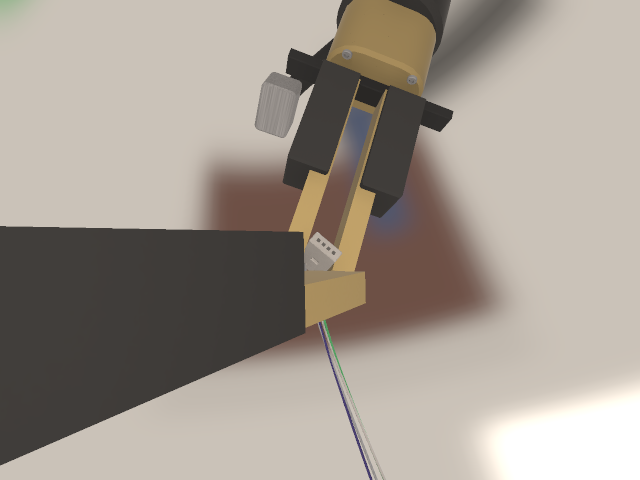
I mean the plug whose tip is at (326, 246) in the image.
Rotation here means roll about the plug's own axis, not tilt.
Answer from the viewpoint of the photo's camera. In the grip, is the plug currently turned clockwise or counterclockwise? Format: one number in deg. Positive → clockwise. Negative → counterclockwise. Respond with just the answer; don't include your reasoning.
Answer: 22

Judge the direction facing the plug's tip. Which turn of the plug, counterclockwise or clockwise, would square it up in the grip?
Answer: Counterclockwise
